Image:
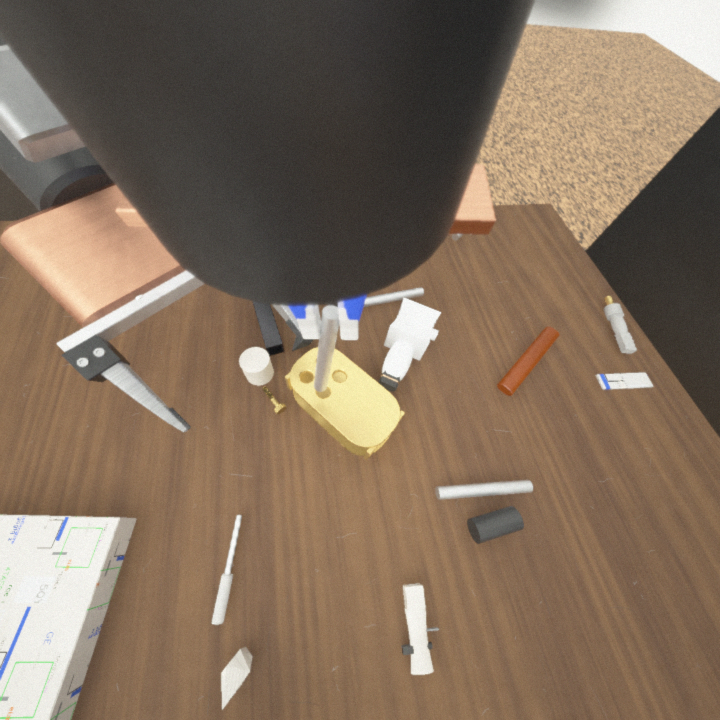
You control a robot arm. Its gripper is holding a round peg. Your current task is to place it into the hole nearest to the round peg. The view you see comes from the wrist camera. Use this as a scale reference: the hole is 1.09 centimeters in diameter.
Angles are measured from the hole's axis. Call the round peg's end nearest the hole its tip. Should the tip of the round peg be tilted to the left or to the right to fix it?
The tip should be tilted to the right.
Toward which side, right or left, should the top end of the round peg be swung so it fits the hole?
left
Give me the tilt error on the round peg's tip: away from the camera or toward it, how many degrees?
Toward the camera, 5°
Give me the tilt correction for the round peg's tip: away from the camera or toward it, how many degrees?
Away from the camera, 5°
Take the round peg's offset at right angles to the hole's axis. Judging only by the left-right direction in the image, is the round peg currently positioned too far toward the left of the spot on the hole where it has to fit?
Yes
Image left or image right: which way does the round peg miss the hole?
Image left
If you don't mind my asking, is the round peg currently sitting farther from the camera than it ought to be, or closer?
closer
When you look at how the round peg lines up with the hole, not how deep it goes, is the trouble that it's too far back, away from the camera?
No
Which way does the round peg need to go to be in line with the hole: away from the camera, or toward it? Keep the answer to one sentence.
It needs to go away from the camera.
